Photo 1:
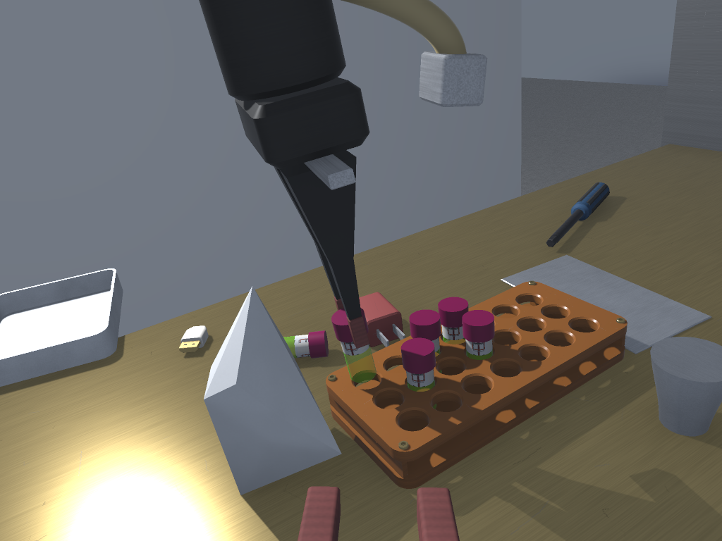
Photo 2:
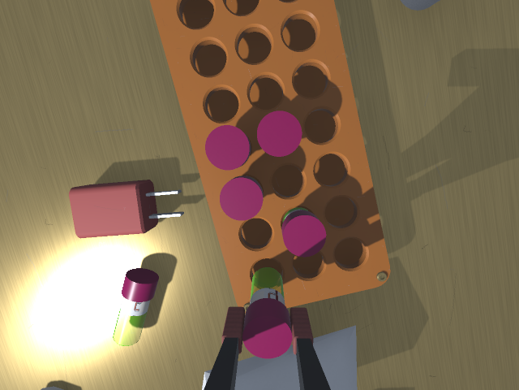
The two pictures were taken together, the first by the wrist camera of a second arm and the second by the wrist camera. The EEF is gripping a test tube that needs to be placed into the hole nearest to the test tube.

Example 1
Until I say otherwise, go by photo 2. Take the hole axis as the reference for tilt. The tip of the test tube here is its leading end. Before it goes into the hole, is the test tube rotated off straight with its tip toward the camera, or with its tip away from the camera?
It's rotated with its tip toward the camera.
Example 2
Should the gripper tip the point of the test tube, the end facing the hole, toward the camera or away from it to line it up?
Away from it
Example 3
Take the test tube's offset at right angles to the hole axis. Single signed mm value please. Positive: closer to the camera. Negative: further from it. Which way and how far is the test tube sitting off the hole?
-1.8
